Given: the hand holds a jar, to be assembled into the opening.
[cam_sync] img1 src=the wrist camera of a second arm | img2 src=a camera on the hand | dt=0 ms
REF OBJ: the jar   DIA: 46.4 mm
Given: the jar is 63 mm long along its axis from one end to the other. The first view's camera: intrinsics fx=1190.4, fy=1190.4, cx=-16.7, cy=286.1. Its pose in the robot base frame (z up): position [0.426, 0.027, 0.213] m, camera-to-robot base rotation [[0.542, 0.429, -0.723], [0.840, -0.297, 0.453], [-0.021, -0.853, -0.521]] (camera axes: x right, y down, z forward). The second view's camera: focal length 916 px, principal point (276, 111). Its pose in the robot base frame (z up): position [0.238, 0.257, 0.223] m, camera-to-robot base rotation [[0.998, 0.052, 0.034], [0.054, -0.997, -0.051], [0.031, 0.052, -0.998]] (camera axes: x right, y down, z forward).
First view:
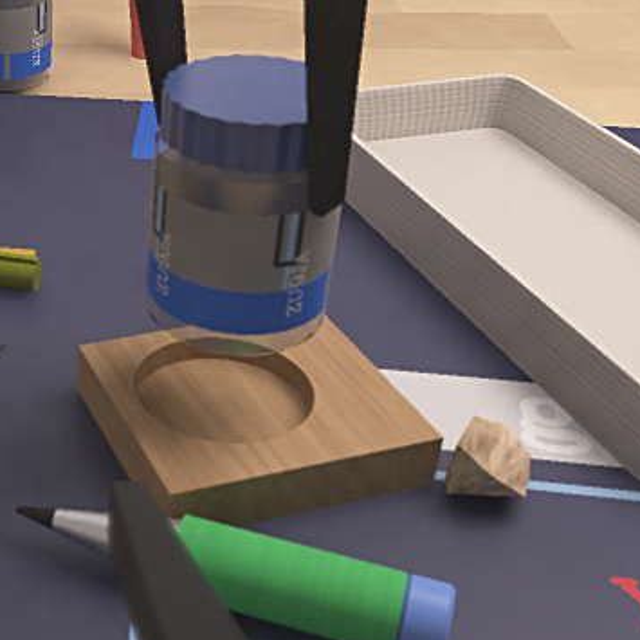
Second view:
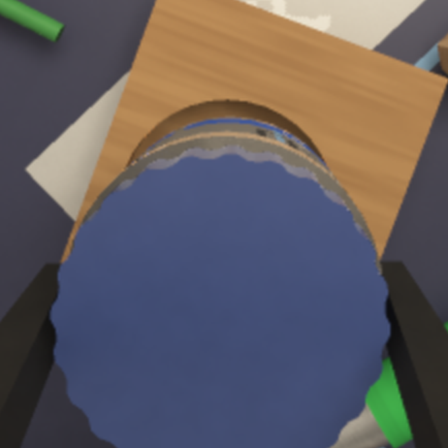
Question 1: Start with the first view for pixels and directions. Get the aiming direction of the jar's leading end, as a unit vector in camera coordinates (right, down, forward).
[0.02, 0.85, 0.52]

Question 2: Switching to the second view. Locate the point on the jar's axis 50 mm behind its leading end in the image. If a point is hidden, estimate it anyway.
(224, 296)

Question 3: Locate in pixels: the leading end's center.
(230, 232)

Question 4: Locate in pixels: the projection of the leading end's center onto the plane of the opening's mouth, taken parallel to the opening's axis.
(232, 211)

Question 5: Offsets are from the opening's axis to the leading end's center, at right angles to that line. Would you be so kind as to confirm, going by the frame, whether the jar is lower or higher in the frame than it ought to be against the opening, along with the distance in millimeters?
Lower, 0.7 mm

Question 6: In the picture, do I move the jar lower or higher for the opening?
Move it higher in the picture.

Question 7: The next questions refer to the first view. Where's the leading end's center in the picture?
(233, 310)

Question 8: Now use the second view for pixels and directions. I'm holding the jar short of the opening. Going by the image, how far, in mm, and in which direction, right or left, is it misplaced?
1.3 mm, right

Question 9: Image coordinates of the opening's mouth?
(226, 208)

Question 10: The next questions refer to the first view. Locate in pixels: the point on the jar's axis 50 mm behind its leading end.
(251, 137)

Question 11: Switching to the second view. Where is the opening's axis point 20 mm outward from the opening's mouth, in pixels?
(224, 223)

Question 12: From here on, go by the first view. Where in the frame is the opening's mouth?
(223, 386)

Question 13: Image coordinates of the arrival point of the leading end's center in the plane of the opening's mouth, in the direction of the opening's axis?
(224, 390)

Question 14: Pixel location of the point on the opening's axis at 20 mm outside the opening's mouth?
(229, 326)

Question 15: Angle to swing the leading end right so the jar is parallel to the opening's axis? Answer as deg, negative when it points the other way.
0
